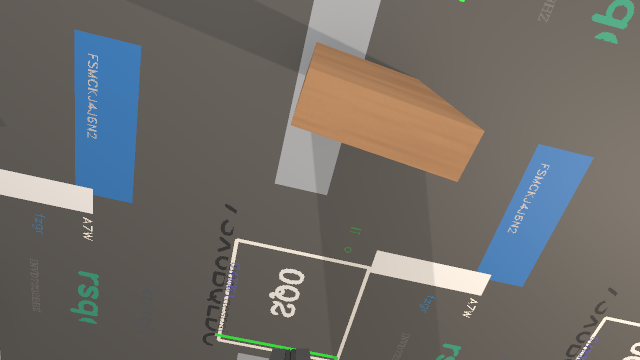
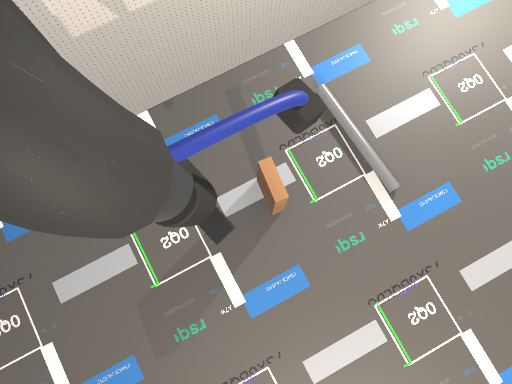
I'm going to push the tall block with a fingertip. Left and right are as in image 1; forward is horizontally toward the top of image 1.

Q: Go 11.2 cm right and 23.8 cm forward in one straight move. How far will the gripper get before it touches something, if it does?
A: All the way
